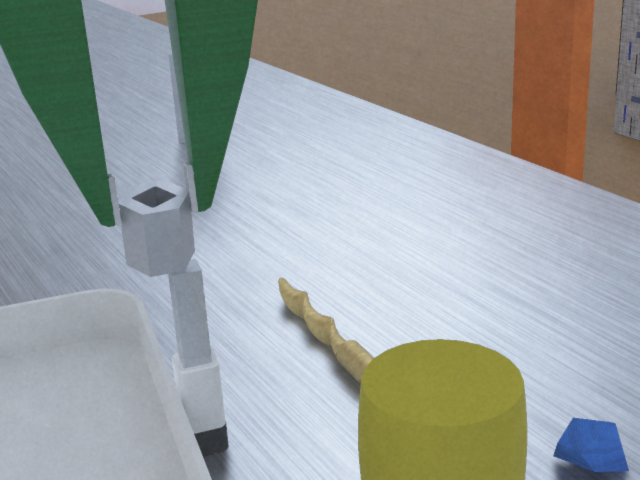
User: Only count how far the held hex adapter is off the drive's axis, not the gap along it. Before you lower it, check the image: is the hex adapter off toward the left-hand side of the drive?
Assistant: Yes

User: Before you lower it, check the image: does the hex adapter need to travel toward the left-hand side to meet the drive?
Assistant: No

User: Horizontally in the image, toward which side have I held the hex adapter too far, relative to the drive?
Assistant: The left.

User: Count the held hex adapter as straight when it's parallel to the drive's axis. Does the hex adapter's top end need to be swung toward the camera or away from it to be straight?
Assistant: The top end needs to be swung away from the camera.

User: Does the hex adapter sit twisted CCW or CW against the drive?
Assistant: It sits twisted 32° CCW.

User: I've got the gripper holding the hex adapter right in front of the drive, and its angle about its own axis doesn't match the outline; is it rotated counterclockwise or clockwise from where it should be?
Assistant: It's rotated 32° counterclockwise from where it should be.
